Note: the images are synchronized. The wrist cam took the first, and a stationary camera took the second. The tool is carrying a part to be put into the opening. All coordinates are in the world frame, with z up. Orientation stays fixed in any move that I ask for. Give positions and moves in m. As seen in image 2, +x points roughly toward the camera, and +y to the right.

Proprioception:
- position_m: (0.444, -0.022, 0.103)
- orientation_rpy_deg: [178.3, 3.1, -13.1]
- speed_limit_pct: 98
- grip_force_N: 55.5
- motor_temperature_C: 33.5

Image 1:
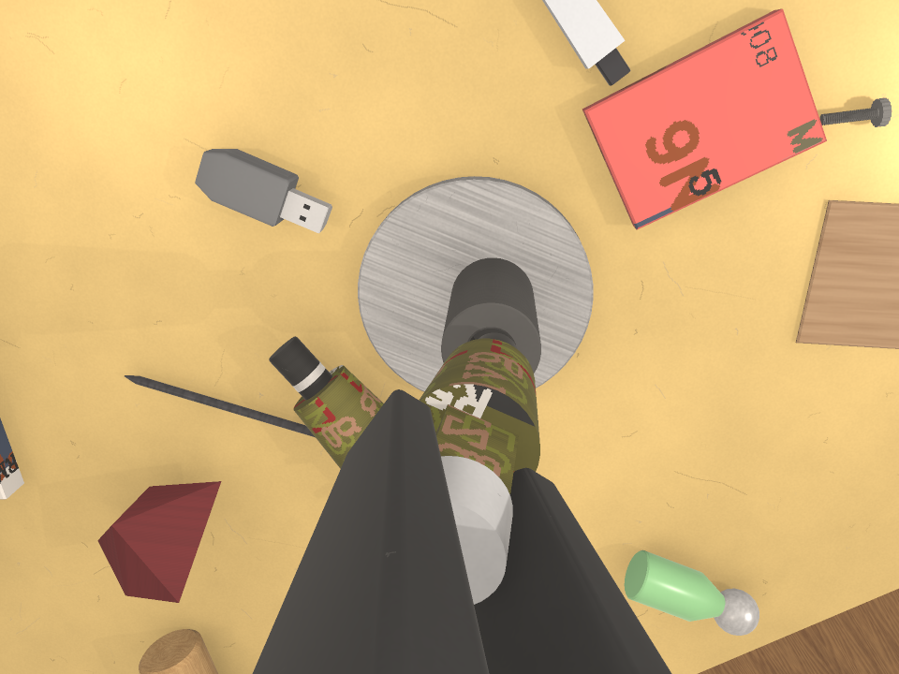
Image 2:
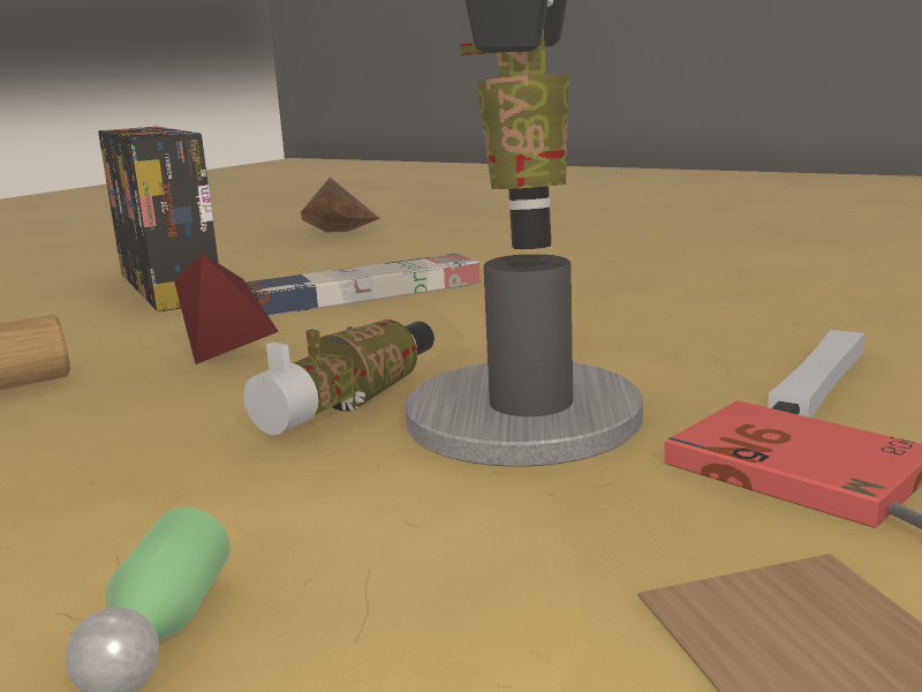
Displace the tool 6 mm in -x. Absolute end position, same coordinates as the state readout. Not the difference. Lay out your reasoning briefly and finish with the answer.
Now at (0.444, -0.022, 0.103)
Move by (-0.006, 0.000, 0.000)
x: 0.444 - 0.006 = 0.438
y: -0.022 + 0.000 = -0.022
z: 0.103 + 0.000 = 0.103
Answer: (0.438, -0.022, 0.103)
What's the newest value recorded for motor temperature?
33.5 C
